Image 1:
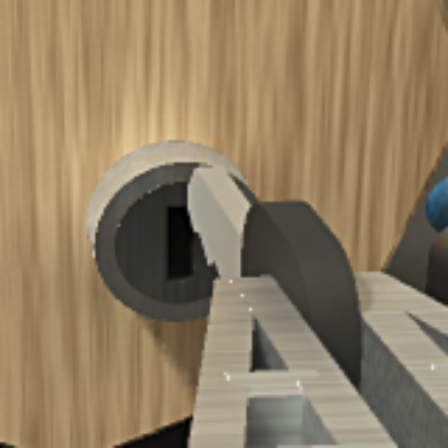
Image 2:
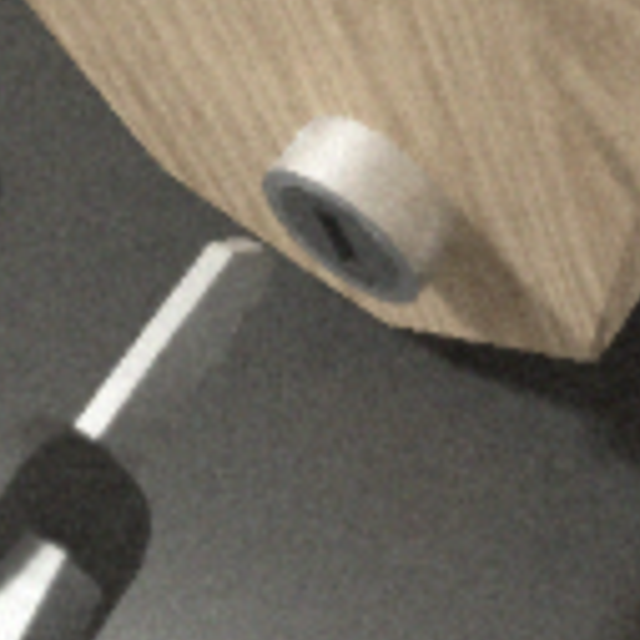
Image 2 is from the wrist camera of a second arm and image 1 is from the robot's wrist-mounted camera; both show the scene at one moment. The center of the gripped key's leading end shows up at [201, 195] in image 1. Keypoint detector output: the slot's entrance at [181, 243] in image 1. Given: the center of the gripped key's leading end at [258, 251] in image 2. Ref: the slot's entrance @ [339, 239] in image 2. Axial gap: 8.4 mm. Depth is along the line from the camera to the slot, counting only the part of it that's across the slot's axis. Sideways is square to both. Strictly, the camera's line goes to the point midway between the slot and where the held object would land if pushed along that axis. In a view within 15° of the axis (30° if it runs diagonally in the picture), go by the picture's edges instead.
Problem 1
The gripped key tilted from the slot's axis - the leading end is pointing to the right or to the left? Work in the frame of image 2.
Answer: left
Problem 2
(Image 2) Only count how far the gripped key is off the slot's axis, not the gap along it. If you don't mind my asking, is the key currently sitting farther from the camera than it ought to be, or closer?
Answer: closer
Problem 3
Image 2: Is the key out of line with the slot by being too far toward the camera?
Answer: Yes
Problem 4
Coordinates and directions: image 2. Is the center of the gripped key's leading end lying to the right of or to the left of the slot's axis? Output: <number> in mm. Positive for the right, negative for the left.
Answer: -5.1
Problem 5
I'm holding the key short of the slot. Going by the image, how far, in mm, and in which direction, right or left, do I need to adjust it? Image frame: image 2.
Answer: 5.1 mm, right
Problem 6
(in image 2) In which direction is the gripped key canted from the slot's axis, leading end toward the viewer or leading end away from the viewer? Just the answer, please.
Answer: away
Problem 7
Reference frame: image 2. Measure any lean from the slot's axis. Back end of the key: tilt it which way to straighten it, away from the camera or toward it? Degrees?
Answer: Away from the camera, 1.6°
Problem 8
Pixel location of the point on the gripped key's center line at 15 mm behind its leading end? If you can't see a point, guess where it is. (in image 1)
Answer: [238, 253]
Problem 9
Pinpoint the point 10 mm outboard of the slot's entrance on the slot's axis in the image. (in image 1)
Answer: [197, 281]
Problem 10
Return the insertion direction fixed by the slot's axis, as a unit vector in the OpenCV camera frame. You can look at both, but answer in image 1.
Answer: [0.02, -0.35, 0.94]
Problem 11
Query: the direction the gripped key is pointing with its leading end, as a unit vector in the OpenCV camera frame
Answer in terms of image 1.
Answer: [-0.02, -0.35, 0.94]
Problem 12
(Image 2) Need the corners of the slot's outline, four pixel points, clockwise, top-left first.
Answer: [312, 204], [336, 215], [365, 272], [341, 261]
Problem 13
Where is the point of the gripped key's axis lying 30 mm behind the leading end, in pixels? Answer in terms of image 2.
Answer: [61, 523]
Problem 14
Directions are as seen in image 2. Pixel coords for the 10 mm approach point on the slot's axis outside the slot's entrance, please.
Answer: [276, 318]
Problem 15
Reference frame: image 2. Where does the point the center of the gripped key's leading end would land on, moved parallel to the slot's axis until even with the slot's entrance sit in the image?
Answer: [314, 183]
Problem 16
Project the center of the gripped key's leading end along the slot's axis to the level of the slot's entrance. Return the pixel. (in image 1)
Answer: [187, 167]
